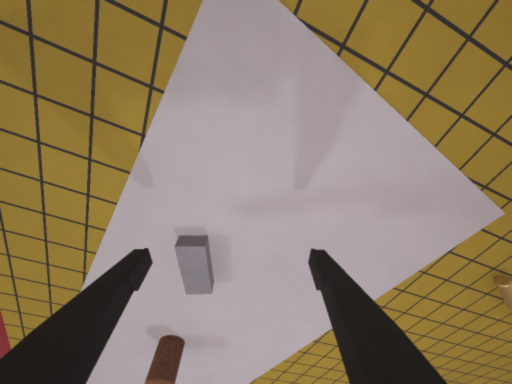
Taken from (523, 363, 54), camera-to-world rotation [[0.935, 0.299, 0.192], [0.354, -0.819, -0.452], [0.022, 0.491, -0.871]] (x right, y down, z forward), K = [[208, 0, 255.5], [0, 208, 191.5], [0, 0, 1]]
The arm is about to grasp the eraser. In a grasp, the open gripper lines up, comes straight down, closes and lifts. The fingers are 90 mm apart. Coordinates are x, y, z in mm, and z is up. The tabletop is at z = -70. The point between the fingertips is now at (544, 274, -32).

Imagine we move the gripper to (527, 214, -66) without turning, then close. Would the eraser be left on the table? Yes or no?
No

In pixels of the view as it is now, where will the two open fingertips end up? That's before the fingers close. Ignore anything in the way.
(137, 268) and (247, 268)

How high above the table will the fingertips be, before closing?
4 mm
